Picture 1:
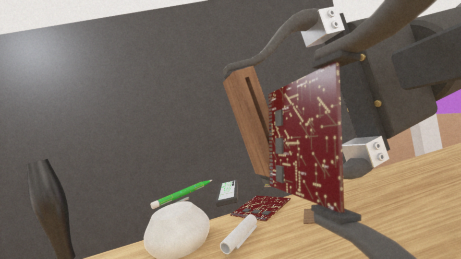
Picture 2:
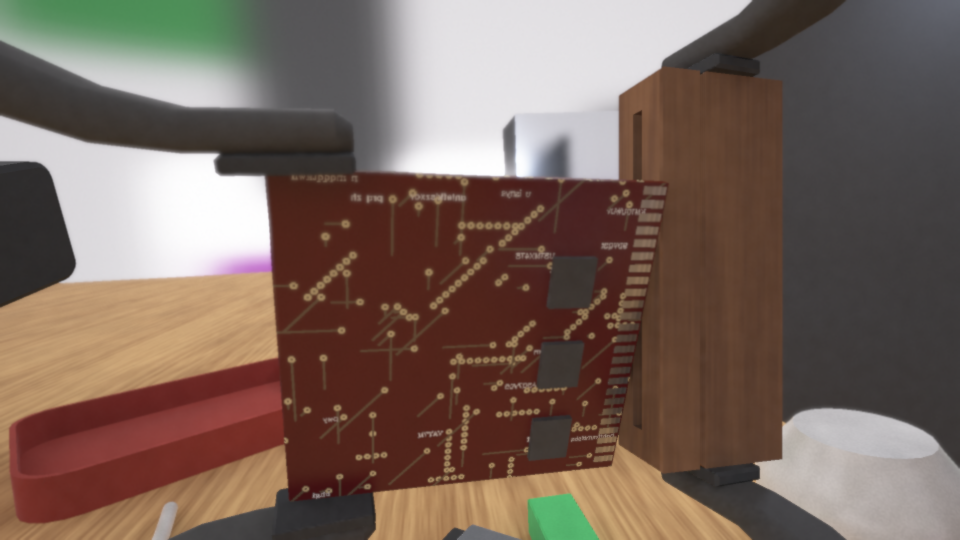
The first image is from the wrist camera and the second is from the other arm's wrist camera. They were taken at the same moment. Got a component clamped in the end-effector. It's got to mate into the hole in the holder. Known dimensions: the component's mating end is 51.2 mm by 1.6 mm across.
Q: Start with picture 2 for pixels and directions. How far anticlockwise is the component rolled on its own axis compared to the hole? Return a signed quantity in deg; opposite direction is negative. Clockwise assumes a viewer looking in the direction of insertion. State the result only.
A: -20
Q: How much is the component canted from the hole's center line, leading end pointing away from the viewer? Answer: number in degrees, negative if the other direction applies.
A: -1
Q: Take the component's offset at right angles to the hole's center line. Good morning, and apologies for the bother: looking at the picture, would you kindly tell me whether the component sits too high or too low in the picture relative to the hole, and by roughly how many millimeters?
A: Too low, by 11.1 mm
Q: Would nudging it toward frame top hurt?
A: No
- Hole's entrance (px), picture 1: (262, 121)
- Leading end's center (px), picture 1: (270, 139)
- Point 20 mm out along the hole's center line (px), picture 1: (279, 116)
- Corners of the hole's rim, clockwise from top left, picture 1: (244, 77), (248, 76), (280, 163), (276, 165)
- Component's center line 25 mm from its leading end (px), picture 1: (293, 138)
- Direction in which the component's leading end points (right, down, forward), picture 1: [-0.27, 0.06, 0.96]
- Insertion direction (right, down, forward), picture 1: [-0.29, 0.08, 0.95]
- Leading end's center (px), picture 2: (635, 337)
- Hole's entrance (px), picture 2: (637, 269)
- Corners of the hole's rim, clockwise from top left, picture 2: (633, 114), (641, 109), (641, 430), (633, 425)
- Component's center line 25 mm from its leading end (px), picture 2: (488, 344)
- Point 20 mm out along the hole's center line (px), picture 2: (523, 269)
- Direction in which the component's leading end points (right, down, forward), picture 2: [0.97, -0.01, 0.23]
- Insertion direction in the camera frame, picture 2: [0.97, 0.00, 0.25]
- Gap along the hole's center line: 0.6 mm
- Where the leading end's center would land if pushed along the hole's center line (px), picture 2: (638, 337)
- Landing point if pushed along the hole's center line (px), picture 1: (269, 139)
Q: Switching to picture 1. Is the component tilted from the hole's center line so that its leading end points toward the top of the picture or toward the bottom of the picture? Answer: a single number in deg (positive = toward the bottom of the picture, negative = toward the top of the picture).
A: -1
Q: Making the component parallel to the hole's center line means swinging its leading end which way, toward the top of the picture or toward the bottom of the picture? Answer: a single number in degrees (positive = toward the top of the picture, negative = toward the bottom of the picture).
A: -1
